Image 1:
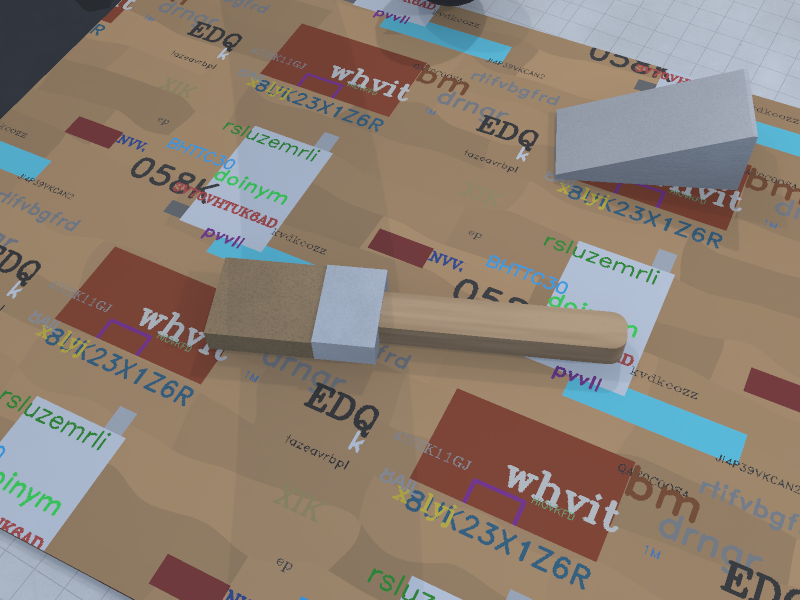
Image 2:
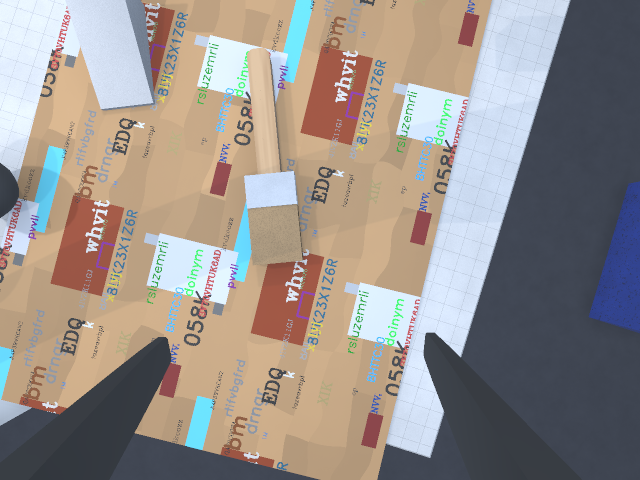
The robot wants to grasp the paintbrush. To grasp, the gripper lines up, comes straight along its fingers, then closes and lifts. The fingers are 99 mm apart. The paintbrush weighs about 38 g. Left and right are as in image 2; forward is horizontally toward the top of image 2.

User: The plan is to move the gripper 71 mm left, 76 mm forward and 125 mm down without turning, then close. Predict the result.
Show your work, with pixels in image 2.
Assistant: Open fingertips: [157, 200] and [281, 198]
Their height above the table: 10 mm
Way in: a finger hits the paintbrush at [284, 204].
Answer: A finger hits the paintbrush on the way in.

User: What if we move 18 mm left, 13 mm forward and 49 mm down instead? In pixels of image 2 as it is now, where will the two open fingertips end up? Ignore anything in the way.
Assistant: [180, 294] and [361, 291]

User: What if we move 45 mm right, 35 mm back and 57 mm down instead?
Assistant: [295, 376] and [469, 373]

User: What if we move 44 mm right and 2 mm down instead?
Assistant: [284, 346] and [535, 341]

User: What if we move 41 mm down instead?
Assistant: [208, 321] and [397, 318]
